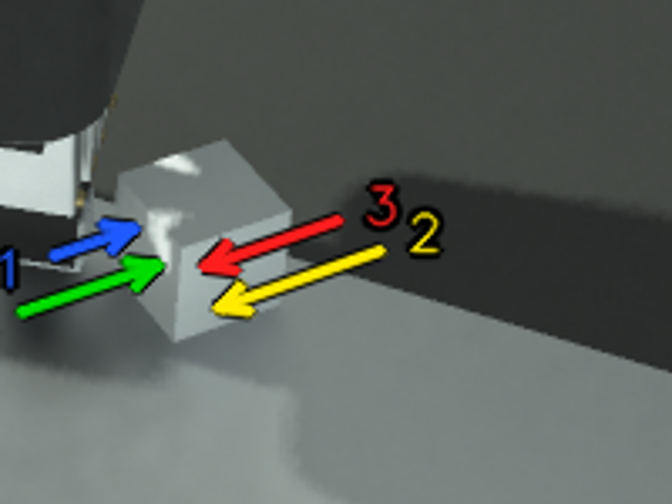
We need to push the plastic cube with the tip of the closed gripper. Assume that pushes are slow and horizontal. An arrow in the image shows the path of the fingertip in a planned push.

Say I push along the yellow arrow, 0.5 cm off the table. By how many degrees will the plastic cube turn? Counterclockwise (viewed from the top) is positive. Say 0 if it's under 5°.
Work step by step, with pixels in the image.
The push goes from [380, 250] to [219, 307].
In the image, it goes mostly left.
The center of mass is at [199, 240]. Projected to the push's height, it's at [196, 272].
The push's line passes below the center of mass.
Pushing left, below the center of mass, turns it clockwise.
Answer: -41
